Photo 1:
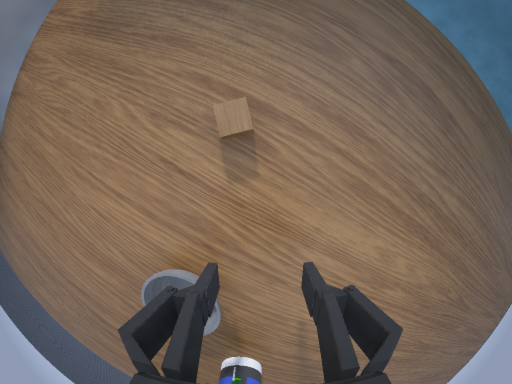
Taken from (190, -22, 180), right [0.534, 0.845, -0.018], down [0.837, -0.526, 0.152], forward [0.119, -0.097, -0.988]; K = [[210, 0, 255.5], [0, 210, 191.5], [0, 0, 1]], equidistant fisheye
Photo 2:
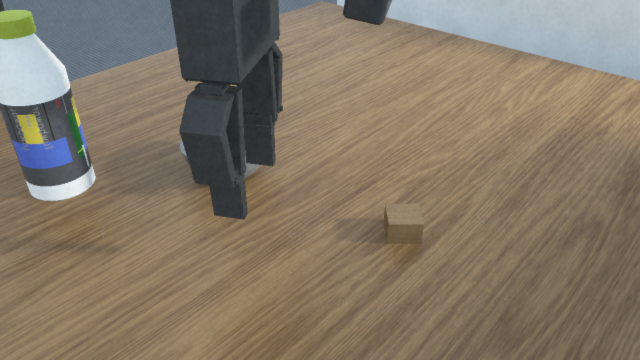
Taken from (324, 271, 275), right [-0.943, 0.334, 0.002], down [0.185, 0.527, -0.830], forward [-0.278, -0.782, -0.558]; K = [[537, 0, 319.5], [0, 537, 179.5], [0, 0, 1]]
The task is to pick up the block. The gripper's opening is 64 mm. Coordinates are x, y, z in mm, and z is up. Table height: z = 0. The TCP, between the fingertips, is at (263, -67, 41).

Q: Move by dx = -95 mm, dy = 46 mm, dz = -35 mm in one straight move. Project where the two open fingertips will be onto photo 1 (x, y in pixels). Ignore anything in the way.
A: (209, 138) and (285, 137)

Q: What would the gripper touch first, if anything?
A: Nothing

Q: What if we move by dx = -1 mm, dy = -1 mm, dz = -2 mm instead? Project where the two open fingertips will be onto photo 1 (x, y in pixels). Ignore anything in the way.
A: (216, 273) and (299, 273)
